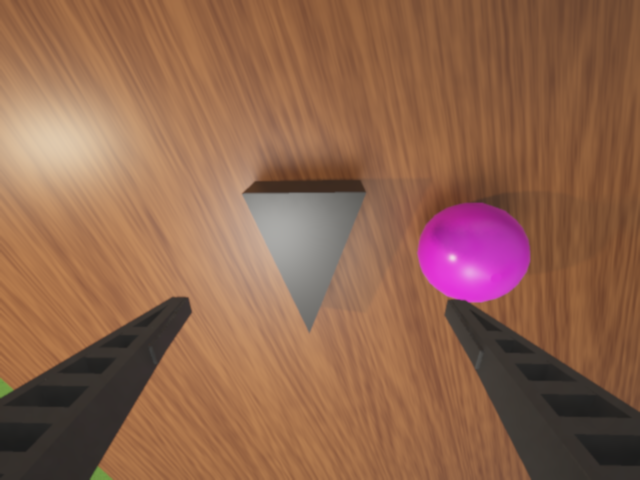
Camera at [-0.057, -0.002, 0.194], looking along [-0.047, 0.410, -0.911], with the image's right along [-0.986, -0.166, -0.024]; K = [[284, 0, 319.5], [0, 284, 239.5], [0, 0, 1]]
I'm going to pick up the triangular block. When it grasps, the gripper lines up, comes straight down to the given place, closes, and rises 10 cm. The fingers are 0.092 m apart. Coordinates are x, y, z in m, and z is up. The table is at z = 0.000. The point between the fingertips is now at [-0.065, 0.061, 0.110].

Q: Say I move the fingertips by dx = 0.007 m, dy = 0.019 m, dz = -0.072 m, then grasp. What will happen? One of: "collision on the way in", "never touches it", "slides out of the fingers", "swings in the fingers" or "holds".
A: never touches it

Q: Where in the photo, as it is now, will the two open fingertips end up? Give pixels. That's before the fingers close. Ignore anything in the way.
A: [230, 255] and [379, 256]

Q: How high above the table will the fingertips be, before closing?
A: 0.039 m

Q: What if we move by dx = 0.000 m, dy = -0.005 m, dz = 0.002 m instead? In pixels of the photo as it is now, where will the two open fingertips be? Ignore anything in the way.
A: [187, 297] and [453, 299]
